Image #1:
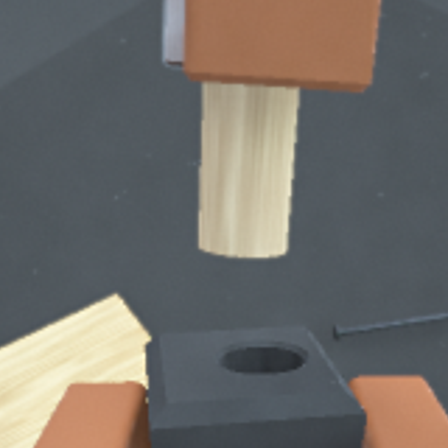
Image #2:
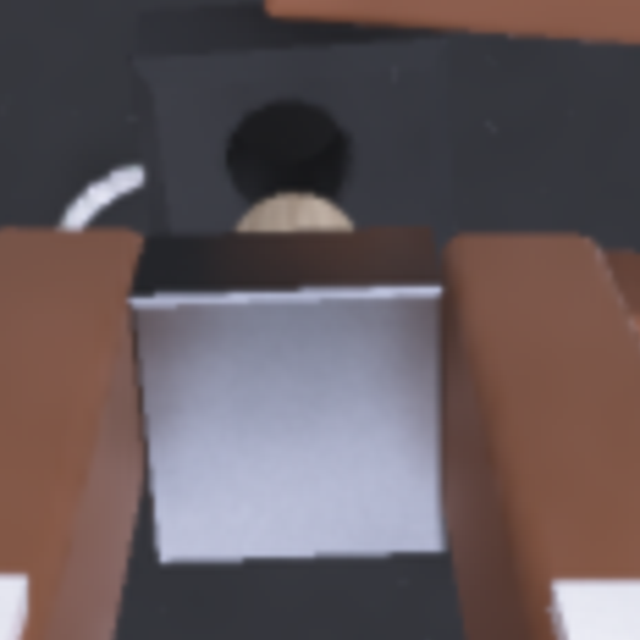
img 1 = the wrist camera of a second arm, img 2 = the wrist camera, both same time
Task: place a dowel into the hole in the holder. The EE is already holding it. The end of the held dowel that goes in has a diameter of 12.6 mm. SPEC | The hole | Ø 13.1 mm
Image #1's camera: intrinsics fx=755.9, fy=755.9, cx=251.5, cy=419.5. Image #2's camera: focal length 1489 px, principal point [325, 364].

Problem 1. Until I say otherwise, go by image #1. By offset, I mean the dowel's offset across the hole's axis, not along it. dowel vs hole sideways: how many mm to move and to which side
2.7 mm, right
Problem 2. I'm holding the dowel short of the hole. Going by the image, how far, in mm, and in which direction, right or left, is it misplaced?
2.7 mm, left
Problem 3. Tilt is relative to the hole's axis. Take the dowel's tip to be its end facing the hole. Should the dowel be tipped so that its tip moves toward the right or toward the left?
Its tip should move toward the right.
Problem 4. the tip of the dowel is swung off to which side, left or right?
left
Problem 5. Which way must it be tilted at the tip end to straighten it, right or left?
right
